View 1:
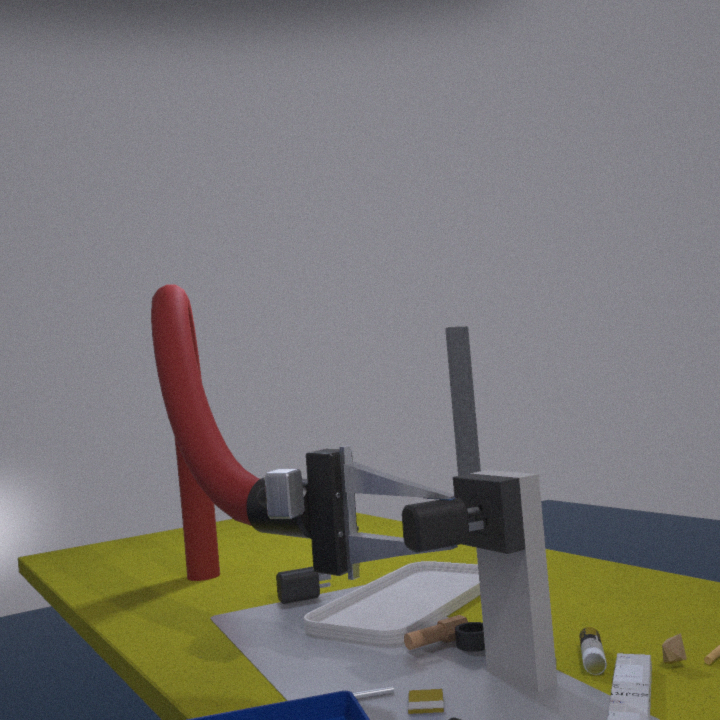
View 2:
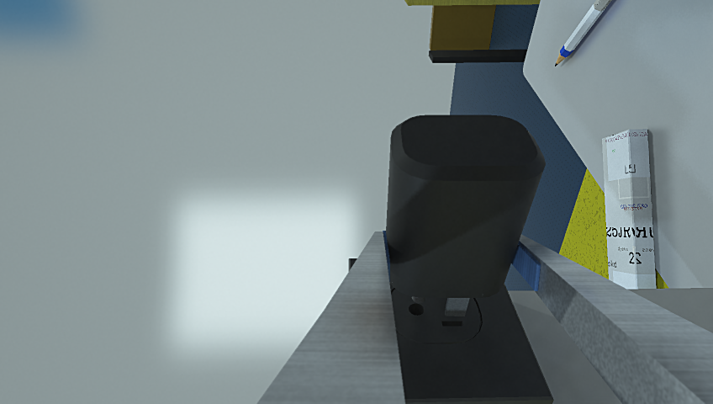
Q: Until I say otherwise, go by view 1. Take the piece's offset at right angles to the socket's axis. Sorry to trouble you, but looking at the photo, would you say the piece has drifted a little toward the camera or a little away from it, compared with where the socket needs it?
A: toward

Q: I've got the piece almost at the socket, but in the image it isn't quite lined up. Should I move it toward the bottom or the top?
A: top

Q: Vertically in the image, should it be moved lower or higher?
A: Higher

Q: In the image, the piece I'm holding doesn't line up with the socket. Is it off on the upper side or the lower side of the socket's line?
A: lower

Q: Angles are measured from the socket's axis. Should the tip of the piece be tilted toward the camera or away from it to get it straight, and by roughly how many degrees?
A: Away from the camera, 8°

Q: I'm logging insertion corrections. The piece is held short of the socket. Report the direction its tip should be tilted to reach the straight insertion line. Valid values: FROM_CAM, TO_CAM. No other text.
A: FROM_CAM

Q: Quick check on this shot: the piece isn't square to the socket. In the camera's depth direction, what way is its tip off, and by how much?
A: Toward the camera, 8°

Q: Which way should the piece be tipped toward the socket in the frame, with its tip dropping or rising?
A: rising

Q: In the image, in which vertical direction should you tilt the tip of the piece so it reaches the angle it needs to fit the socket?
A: Up
